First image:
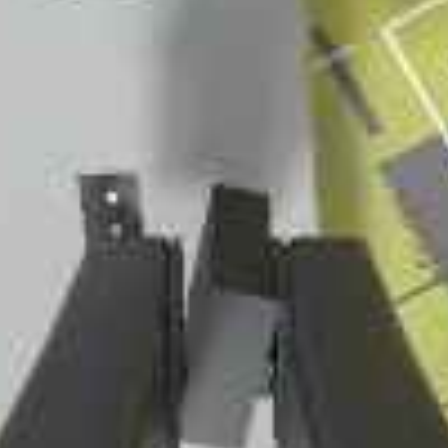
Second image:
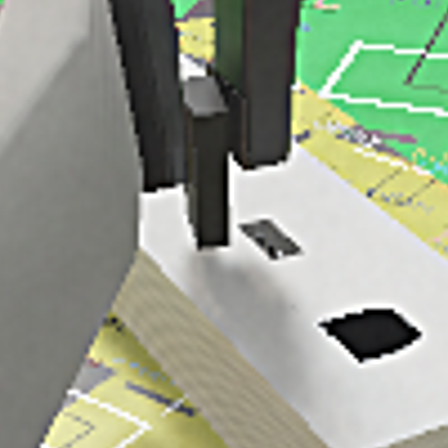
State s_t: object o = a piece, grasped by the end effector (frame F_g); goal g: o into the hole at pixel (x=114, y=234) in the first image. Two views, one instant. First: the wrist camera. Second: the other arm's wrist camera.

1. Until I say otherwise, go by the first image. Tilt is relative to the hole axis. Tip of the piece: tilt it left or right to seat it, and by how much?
Right by 2.8°

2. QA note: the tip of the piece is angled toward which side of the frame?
Left

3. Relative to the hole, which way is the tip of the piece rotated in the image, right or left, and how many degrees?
Left, 2.8 degrees

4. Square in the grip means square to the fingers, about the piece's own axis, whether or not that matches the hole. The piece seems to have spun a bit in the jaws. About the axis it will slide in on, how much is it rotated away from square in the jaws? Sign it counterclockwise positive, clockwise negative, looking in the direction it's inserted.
-12.1°

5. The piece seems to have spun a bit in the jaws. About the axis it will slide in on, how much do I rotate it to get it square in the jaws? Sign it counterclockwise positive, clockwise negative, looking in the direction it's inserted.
12.1°

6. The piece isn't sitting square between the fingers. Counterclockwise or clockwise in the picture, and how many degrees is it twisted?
Clockwise, 12.1°

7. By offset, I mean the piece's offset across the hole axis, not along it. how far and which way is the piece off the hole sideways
14 mm right

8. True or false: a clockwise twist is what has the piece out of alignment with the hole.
True

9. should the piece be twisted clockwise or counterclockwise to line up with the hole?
counterclockwise

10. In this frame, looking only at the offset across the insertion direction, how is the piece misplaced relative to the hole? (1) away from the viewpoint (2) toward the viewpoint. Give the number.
2

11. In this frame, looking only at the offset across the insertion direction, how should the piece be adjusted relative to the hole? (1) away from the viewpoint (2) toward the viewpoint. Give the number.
1
